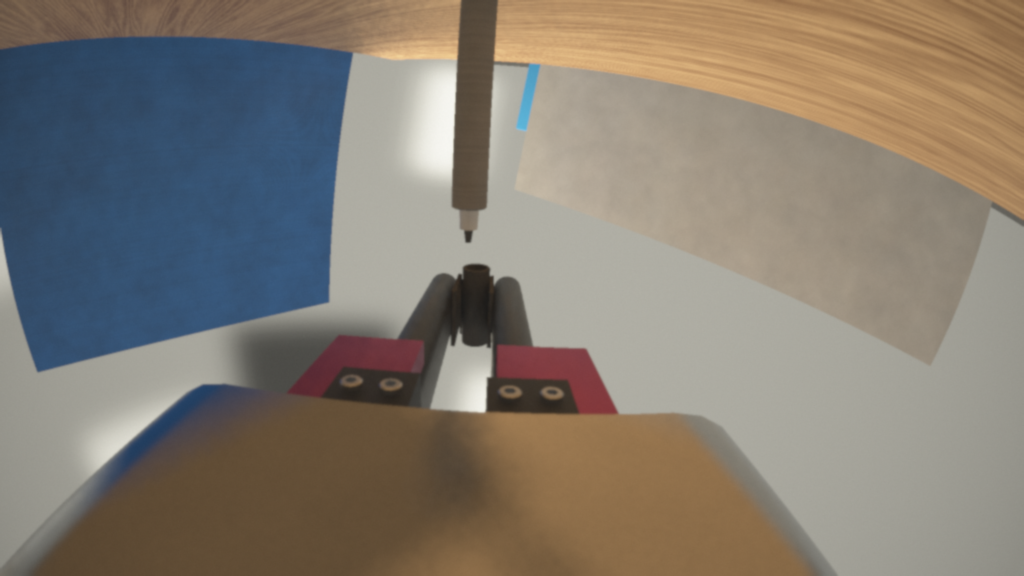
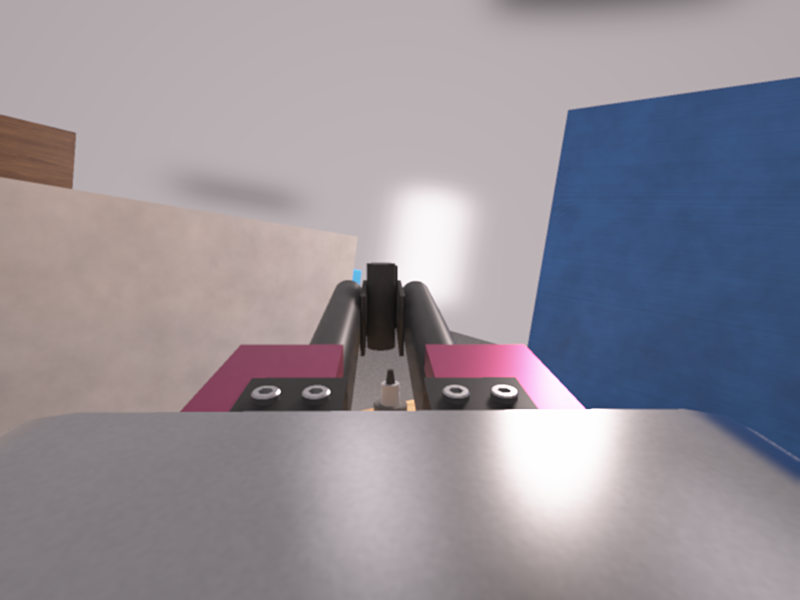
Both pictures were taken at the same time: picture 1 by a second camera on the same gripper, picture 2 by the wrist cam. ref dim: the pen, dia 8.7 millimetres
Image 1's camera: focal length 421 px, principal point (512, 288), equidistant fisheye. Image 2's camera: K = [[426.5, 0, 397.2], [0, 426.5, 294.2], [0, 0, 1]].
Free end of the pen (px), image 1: (468, 242)
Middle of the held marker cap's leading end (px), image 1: (476, 267)
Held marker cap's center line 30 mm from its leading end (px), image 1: (474, 329)
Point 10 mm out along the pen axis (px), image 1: (467, 264)
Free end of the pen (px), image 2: (390, 369)
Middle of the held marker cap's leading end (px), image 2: (381, 347)
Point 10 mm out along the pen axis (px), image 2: (390, 347)
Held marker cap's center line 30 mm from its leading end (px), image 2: (380, 277)
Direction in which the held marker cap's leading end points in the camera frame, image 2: [0.00, 0.99, 0.14]
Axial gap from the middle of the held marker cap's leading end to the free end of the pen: 10.7 mm
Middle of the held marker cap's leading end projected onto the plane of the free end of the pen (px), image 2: (381, 371)
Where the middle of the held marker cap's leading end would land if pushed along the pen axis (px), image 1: (477, 243)
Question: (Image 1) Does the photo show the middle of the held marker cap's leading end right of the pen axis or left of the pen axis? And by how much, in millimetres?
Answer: Right, 3.9 mm
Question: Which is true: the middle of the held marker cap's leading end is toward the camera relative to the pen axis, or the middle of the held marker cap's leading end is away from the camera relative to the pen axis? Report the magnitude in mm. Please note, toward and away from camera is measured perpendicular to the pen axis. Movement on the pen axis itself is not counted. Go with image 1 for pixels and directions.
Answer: Toward, 2.1 mm
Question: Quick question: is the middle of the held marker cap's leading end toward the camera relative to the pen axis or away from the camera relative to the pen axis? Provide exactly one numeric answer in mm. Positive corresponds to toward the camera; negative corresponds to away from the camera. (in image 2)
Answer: 1.9
